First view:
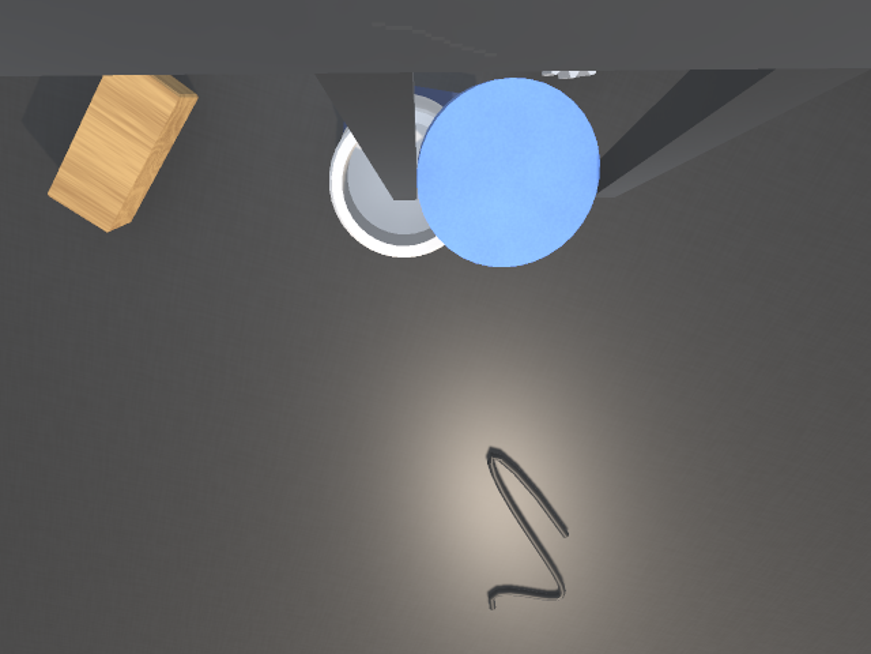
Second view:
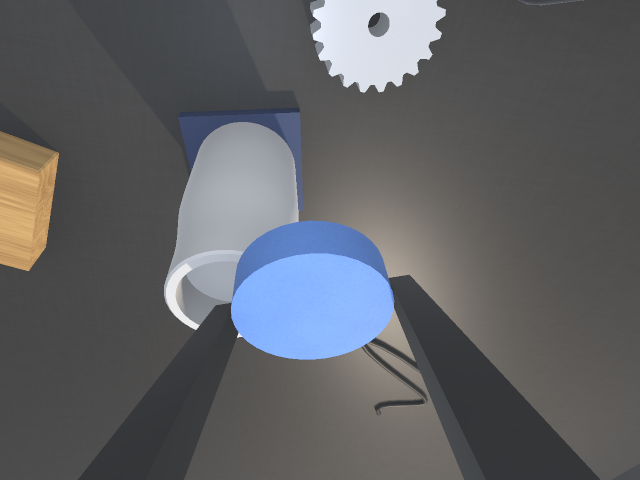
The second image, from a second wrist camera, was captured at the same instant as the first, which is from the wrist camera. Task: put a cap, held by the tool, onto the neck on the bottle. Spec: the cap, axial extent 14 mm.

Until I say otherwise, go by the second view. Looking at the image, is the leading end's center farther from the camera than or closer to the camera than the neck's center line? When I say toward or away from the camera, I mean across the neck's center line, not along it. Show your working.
Leading end at (310, 279), neck at (230, 299)
Gap along the axis ≈ 0.5 mm
Pushed straight on, it lands at (310, 278)
Its miss has a component of 22.3 px closer to the camera
Scale that way ≈ 2.06 px/mm
Offset = 22.3 / 2.06 = 10.8 mm
Answer: closer
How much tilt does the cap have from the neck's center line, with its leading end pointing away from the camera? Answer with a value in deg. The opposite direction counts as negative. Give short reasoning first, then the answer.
If it were straight, the cap would be seen about 46° from end-on
It's seen about 46° from end-on
Its tail end leans 46 - 46 = 0°
Answer: 0
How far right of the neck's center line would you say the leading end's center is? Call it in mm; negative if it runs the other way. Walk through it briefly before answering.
Leading end at (310, 279), neck at (230, 299)
Gap along the axis ≈ 0.5 mm
Pushed straight on, it lands at (310, 278)
Its miss has a component of 79.9 px right
Scale that way ≈ 3.01 px/mm
Offset = 79.9 / 3.01 = 26.5 mm
Answer: 26.5
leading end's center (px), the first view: (500, 172)
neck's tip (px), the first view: (403, 186)
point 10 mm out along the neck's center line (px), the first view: (402, 192)
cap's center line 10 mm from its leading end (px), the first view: (505, 177)
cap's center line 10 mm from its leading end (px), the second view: (312, 302)
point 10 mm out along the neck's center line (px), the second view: (227, 323)
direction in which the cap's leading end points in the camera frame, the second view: [-0.06, -0.64, 0.76]
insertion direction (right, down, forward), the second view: [-0.07, -0.64, 0.77]
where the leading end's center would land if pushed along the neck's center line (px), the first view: (500, 171)
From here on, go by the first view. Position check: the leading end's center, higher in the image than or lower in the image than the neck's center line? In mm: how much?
4.1 mm higher
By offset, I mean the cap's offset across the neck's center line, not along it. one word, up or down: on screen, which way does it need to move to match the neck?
down
